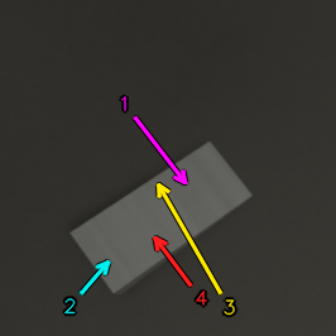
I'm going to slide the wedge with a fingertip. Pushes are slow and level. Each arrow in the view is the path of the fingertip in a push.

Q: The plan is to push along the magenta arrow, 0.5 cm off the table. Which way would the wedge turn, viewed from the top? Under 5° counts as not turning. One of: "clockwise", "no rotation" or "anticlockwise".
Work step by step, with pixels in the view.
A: The push goes from [135, 117] to [185, 182].
In the view, it goes mostly down.
The center of mass is at [148, 227].
The push's line passes right of the center of mass.
Pushing down, right of the center of mass, turns it clockwise.
Answer: clockwise
